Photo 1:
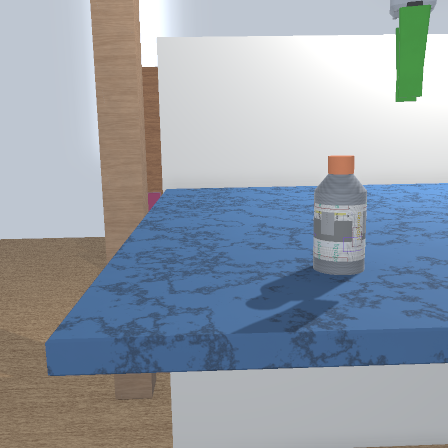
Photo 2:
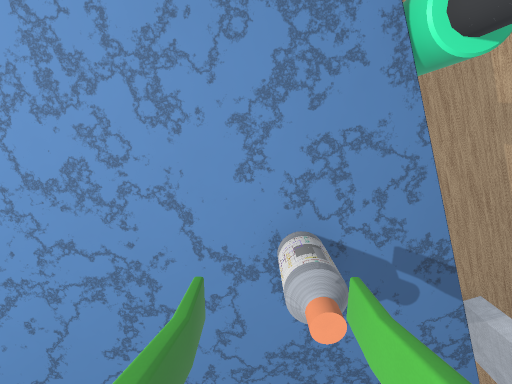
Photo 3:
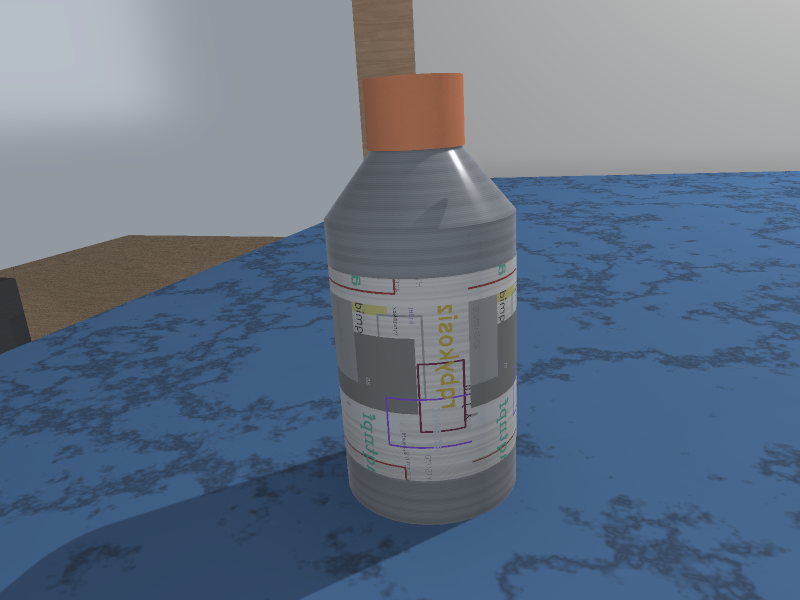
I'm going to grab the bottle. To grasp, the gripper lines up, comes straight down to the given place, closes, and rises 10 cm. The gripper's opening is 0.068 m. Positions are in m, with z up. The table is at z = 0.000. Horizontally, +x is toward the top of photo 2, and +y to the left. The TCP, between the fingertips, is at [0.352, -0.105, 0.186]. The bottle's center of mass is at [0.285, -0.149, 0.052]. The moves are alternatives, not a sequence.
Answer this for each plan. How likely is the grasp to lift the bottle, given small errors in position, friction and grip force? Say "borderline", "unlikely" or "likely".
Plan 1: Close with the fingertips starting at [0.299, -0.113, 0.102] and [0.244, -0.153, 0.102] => unlikely
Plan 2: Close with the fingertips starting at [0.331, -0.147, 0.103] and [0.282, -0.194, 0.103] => unlikely
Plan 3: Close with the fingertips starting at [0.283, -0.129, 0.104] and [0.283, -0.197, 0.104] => likely
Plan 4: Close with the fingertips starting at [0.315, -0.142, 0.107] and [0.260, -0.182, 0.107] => likely
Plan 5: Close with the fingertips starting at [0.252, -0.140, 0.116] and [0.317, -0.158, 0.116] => likely
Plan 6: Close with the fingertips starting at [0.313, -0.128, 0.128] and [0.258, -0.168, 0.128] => unlikely
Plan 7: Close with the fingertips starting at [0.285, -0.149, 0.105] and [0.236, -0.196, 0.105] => unlikely
